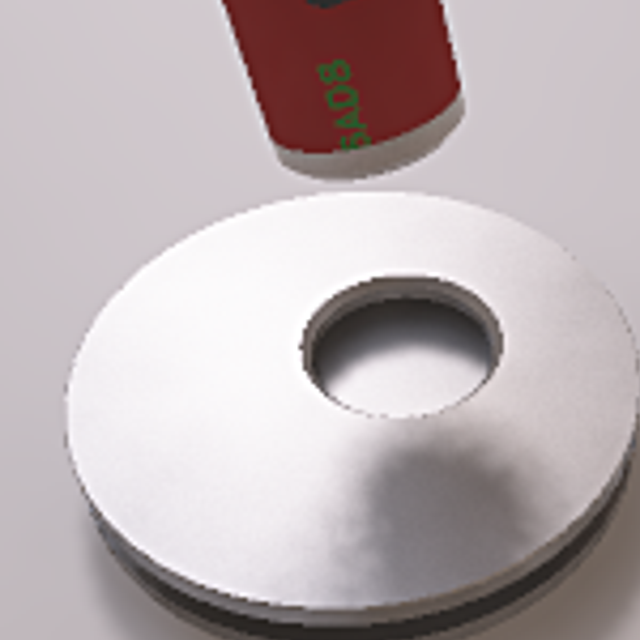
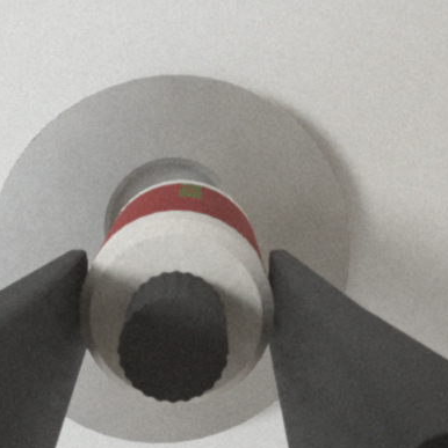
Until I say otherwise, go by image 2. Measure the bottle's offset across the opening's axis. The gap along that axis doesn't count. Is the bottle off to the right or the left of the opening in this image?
The left
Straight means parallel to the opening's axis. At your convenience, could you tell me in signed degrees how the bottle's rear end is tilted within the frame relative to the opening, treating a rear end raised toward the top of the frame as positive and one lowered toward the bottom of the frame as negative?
-5°
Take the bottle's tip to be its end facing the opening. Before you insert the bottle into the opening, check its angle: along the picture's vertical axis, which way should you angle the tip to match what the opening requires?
Down
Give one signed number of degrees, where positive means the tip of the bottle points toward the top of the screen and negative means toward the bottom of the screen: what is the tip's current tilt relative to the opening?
5
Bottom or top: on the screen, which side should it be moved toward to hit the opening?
bottom
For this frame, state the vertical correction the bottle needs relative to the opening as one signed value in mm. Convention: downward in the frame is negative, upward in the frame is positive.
-1 mm
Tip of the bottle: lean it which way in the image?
Left
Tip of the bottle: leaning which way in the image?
Right
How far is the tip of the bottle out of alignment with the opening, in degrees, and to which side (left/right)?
15 degrees, right
